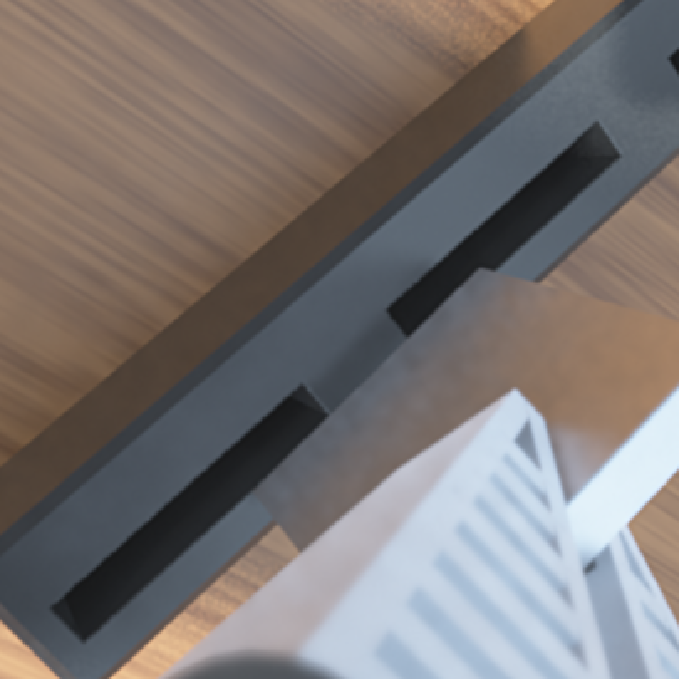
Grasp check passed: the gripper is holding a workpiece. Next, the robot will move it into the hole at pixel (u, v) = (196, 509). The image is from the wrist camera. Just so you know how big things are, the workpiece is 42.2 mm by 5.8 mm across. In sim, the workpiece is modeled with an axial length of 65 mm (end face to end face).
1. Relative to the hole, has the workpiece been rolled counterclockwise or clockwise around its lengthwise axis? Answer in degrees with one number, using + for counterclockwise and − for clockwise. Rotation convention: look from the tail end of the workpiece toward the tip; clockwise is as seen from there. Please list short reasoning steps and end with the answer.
Across its tip, its midline runs from (267, 506) to (492, 283)
Matched to the hole, that would run from (260, 499) to (498, 290)
So it's rolled about 4° counterclockwise
So: +4
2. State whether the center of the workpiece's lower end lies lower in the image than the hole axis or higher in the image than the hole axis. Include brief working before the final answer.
Tip at (382, 392), hole at (196, 509)
Gap along the axis ≈ 7.8 mm
Pushed straight in, it lands at (363, 384)
Its miss has a component of 110.9 px up in the image
Scale that way ≈ 7.28 px/mm
Offset = 110.9 / 7.28 = 15.2 mm
So: higher
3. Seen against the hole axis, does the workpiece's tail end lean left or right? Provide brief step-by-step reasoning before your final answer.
Tip at (382, 392)
50 mm back along its center line: (525, 482)
If it were straight, that would be at (550, 462)
The difference has a component of 24.8 px left
At about 9.05 px/mm, that's 24.8 / 9.05 = 2.7 mm
Its tail end leans asin(2.7 / 50) = 3° that way, so its tip points right
So: left
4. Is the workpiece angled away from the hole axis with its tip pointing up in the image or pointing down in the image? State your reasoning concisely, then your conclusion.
Tip at (382, 392)
50 mm back along its center line: (525, 482)
If it were straight, that would be at (550, 462)
The difference has a component of 18.2 px down in the image
At about 9.89 px/mm, that's 18.2 / 9.89 = 1.8 mm
Its tail end leans asin(1.8 / 50) = 2° that way, so its tip points up in the image
So: up
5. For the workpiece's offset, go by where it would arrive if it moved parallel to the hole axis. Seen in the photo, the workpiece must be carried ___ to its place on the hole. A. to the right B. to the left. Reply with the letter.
B
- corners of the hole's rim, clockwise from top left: (50, 608), (303, 383), (332, 417), (84, 642)
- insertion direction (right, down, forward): [-0.42, -0.07, 0.90]
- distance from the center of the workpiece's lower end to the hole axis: 27.9 mm
